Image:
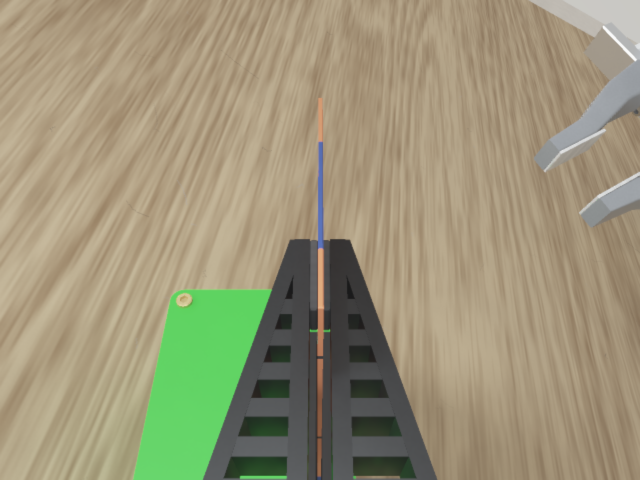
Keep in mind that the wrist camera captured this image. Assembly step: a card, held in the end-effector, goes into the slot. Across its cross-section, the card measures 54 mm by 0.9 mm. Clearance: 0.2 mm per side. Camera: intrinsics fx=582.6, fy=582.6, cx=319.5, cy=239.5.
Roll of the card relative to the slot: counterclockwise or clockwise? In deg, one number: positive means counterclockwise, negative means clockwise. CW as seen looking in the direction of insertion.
0
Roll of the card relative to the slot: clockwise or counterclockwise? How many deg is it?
0 deg
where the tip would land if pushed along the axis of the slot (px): (319, 417)
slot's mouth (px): (319, 417)
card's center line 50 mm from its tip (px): (319, 299)
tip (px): (319, 397)
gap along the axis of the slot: 13.3 mm
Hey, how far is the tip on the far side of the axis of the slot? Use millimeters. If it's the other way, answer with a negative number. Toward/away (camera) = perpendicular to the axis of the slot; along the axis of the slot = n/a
0.0
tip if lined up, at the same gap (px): (319, 397)
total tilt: 0 deg
